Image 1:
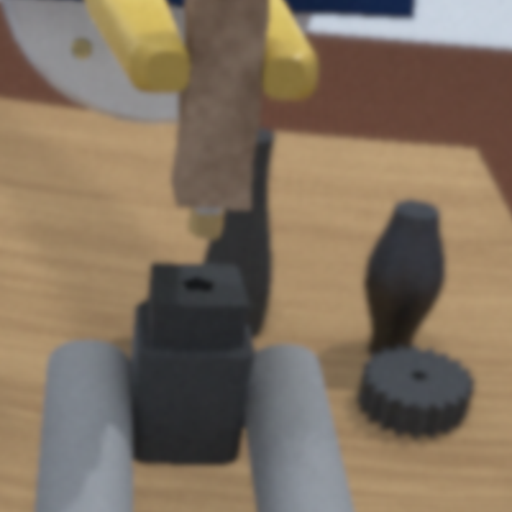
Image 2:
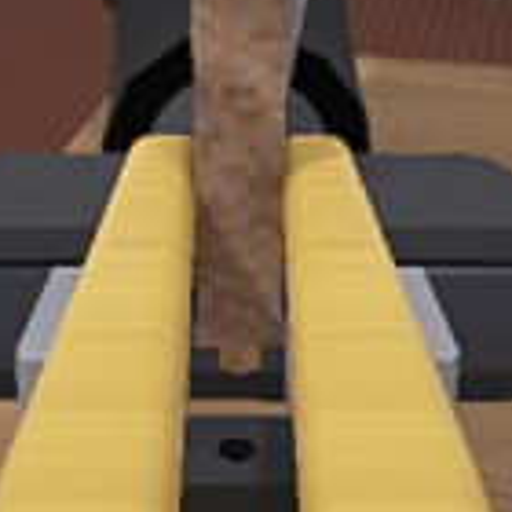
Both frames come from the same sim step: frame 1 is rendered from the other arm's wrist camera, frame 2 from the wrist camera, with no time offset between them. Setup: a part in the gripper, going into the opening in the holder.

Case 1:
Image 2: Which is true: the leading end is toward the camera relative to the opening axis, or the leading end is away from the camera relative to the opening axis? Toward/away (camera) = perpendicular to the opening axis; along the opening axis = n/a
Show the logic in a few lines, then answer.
Image 2: leading end at [239, 363], opening at [237, 448]
Image 1: leading end at [205, 233], opening at [198, 283]
Let g be the gap along the axis, d the offset away from image 2's camera, and s the offset to the right in image 2
s ≈ 0.2 mm
In image 2 it looks 8.3 mm out along the axis: 0.81 g + 0.59 d = 8.3
In image 1 it looks 6.1 mm out along the axis: 0.89 g - 0.45 d - 0.07 s = 6.1
Solving: g = 8.3 mm, d = 2.7 mm
=> Away
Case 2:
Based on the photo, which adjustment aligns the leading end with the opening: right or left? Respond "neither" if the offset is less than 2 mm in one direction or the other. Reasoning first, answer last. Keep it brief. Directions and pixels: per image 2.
Leading end at [239, 363], opening at [237, 448]
Gap along the axis ≈ 8.3 mm
Pushed straight in, it lands at [239, 432]
Its miss has a component of 1.9 px right
Scale that way ≈ 9.88 px/mm
Offset = 1.9 / 9.88 = 0.2 mm
=> neither
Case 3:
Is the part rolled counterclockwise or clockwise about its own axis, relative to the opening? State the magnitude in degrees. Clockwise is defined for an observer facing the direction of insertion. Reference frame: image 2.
Can't tell exactly from this view: somewhere between 18 degrees clockwise and 17 degrees counterclockwise. A closer look or another angle would help.
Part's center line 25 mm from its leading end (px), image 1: [224, 27]
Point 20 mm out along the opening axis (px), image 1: [213, 133]
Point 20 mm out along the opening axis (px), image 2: [237, 275]
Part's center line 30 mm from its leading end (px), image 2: [239, 88]
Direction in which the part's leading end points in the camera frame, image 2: [0.00, 0.89, 0.45]
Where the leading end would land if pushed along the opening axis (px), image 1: [198, 294]
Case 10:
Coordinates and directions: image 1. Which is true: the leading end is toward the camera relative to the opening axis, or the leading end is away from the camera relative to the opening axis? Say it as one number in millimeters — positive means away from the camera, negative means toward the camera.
-2.8
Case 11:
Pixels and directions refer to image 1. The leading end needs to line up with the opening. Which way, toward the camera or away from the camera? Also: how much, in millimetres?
Away, 2.8 mm
